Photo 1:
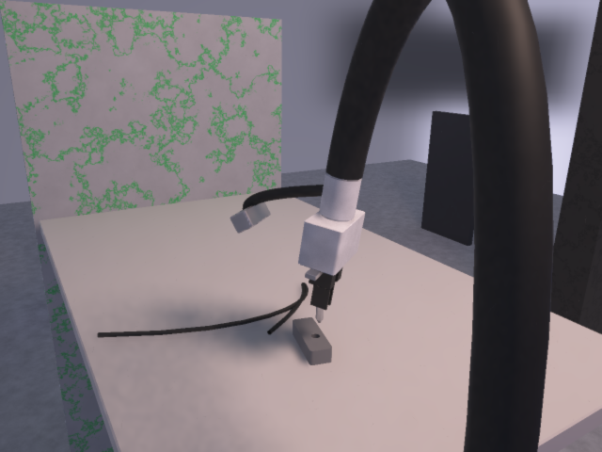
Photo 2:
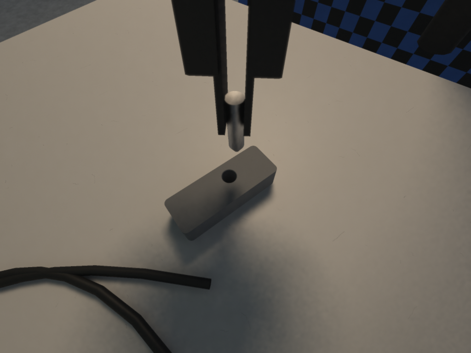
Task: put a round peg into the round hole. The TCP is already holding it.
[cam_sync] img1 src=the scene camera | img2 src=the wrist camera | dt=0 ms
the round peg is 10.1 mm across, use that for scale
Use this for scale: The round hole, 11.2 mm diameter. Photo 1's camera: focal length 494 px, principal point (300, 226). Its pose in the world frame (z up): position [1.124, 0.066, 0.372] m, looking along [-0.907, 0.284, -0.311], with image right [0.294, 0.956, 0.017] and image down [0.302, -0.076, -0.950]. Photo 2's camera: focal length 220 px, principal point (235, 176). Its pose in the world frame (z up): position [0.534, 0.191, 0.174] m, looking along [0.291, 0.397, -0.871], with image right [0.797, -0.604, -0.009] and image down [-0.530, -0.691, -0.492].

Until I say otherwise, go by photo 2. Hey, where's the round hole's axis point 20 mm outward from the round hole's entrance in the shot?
(228, 161)

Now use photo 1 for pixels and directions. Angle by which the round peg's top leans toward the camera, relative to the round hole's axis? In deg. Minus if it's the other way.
-1.2

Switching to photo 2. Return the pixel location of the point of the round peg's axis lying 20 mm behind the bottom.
(235, 129)

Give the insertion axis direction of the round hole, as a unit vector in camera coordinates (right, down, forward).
[0.01, 0.49, 0.87]

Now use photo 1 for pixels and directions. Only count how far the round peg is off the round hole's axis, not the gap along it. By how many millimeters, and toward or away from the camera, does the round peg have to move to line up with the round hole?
7.5 mm away from the camera.

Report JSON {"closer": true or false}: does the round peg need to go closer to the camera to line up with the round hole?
{"closer": false}

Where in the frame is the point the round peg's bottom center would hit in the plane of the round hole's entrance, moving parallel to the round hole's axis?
(318, 339)

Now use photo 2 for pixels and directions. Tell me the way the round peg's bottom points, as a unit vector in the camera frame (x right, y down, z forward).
[0.03, 0.49, 0.87]

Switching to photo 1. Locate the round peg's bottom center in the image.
(319, 322)

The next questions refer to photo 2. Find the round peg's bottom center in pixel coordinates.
(236, 149)

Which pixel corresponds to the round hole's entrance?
(229, 176)

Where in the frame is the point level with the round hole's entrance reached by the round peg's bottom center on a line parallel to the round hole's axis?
(236, 168)

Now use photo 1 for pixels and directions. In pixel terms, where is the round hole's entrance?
(315, 335)

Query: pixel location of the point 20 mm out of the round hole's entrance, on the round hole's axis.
(315, 322)

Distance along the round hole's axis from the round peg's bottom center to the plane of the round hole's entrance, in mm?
24.6 mm

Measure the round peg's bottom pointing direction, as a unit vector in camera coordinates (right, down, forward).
[-0.02, 0.96, 0.29]
